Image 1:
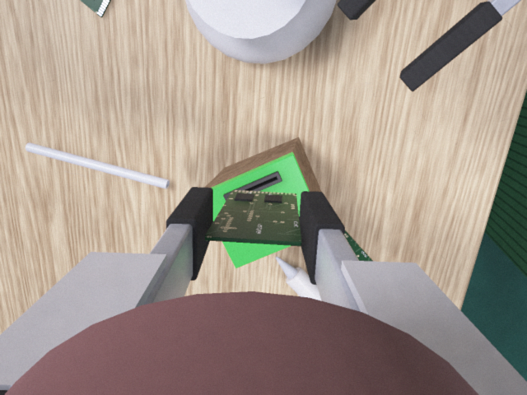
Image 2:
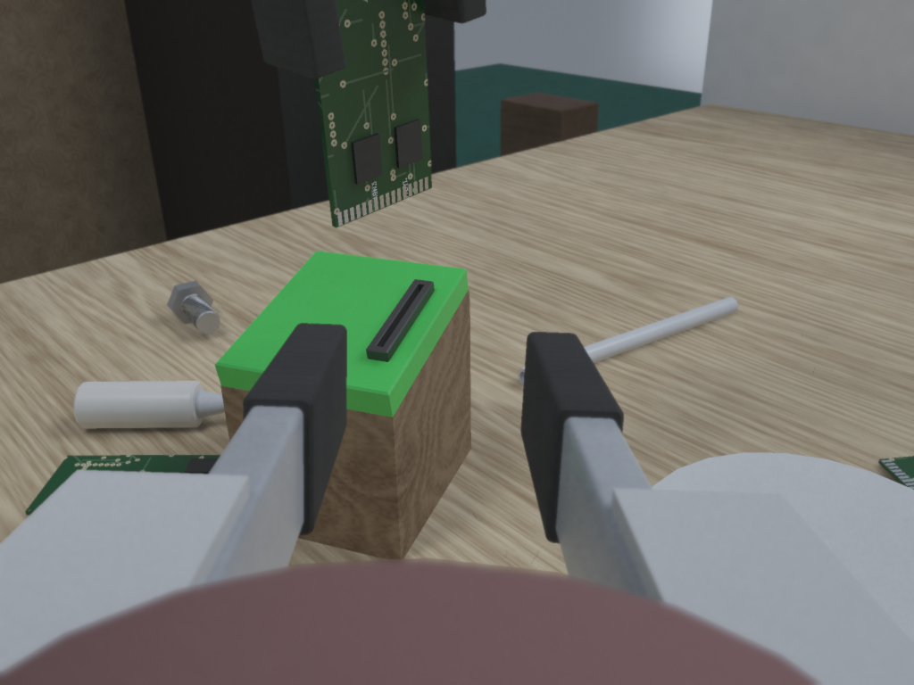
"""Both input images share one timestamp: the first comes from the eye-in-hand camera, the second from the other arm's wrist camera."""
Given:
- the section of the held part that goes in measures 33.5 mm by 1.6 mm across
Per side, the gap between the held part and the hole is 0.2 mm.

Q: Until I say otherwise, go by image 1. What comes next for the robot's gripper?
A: Tilt the held part's back end 3.9 deg to the right, pivoting on its leading end. Turn it 26.2 deg anticlockwise, as seen from its back end. Move the held part 7.1 mm to the left and 8.0 mm toward the bottom of the picture. Then guide it straight in.
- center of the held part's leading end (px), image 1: (264, 193)
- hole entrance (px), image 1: (252, 188)
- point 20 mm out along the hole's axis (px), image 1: (251, 196)
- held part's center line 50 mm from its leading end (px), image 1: (256, 223)
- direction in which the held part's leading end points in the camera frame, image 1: [0.06, -0.25, 0.97]
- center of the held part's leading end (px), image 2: (384, 206)
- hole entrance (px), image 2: (401, 313)
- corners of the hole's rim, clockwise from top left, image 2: (418, 283), (424, 283), (382, 346), (376, 345)
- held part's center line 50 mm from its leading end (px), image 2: (368, 11)
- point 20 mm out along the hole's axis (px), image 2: (393, 257)
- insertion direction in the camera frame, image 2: [0.08, 0.79, 0.60]
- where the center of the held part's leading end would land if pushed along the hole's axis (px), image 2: (402, 333)
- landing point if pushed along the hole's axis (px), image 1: (263, 176)
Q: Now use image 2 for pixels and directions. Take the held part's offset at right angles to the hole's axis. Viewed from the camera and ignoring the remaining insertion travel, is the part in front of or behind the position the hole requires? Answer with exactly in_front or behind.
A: in_front
